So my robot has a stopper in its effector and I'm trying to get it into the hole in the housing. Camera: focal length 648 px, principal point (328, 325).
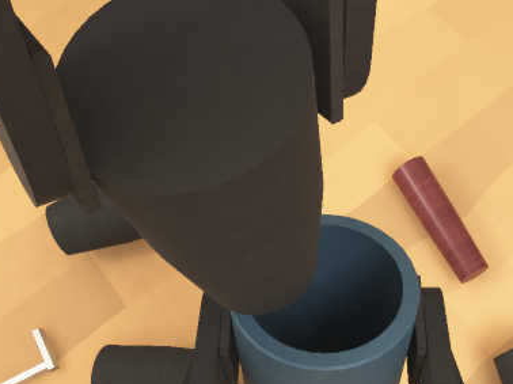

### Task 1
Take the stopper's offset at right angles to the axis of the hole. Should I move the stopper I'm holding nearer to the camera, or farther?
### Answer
I should move it nearer.

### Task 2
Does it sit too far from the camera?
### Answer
Yes.

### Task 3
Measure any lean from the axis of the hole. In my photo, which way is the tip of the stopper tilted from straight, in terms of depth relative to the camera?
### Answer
Away from the camera

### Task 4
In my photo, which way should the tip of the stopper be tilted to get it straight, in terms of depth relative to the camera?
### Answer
Toward the camera

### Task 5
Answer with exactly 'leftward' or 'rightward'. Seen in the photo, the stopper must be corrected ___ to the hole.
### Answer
rightward

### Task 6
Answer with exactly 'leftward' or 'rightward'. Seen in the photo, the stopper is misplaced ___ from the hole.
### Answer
leftward

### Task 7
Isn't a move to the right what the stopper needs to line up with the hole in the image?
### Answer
Yes

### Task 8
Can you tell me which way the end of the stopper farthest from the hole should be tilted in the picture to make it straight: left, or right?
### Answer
Right

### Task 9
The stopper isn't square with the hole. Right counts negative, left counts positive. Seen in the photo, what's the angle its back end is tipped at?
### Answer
6°
